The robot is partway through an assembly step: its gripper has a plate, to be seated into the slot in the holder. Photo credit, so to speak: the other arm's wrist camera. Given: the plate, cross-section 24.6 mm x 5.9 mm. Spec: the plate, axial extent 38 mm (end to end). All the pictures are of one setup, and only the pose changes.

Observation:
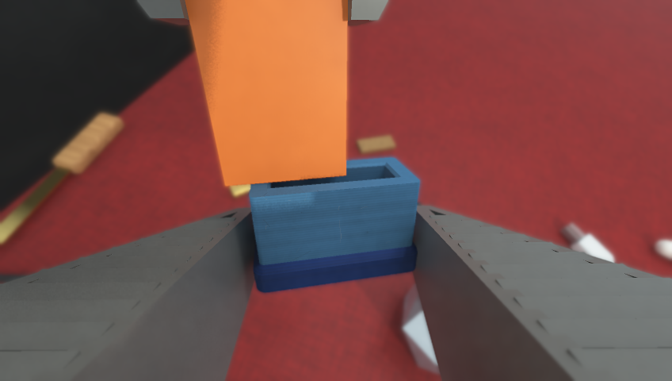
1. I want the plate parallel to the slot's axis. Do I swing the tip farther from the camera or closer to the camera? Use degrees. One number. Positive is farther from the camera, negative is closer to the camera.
-2
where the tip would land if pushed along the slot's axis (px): [287, 176]

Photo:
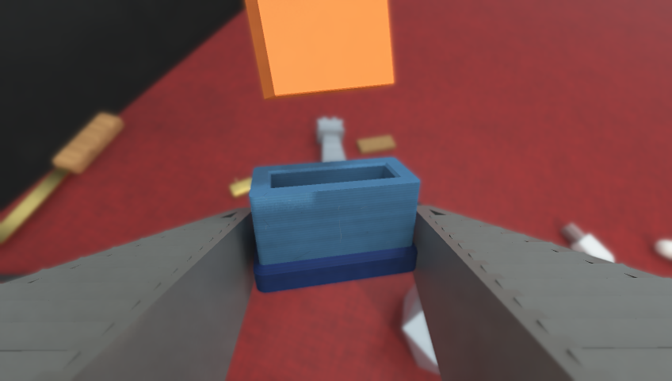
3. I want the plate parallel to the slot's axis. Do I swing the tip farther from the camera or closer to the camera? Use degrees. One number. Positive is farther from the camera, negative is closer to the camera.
11
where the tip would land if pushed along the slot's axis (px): [334, 178]

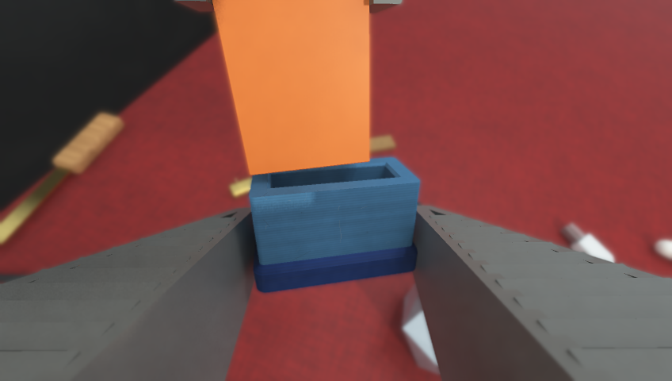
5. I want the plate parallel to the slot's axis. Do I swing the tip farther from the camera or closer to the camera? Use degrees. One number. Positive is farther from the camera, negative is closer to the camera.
-1
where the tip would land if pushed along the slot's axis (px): [310, 175]

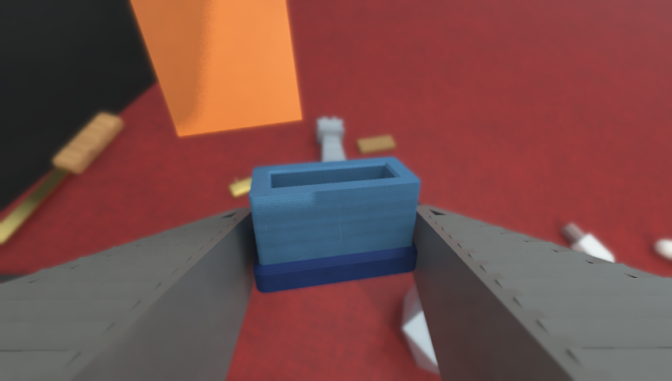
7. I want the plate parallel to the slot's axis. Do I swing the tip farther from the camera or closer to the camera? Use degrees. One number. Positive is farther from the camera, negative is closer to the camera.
-2
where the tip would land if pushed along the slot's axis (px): [250, 169]

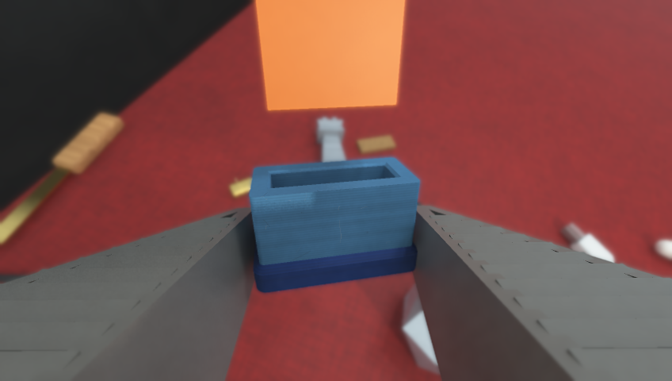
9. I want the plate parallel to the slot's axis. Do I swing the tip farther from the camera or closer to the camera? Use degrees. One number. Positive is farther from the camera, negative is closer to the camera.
0
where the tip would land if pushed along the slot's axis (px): [332, 174]

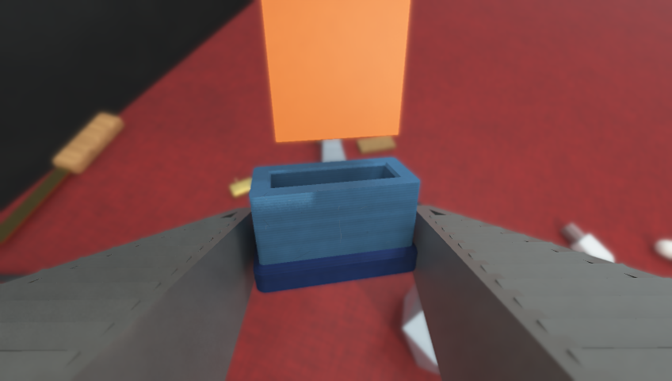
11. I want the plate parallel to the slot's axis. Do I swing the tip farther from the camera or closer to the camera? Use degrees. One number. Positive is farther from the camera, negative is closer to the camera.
0
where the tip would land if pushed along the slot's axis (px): [336, 174]

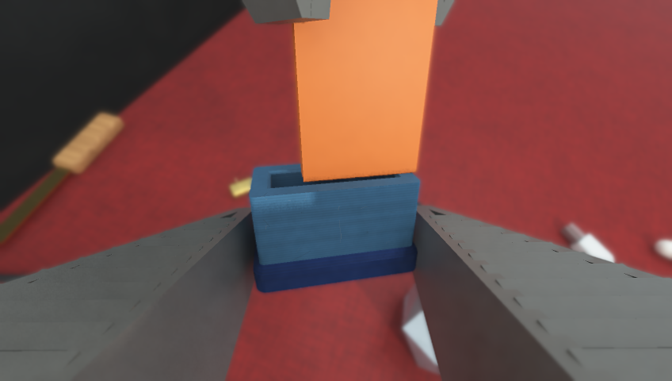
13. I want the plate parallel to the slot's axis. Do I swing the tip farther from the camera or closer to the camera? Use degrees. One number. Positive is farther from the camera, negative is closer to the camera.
0
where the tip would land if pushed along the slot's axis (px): [358, 172]

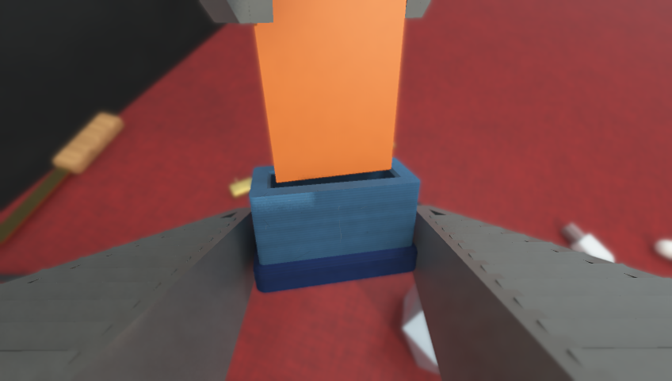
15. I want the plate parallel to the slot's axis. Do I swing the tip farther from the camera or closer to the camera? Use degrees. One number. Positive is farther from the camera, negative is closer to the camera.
-5
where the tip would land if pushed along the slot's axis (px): [333, 173]
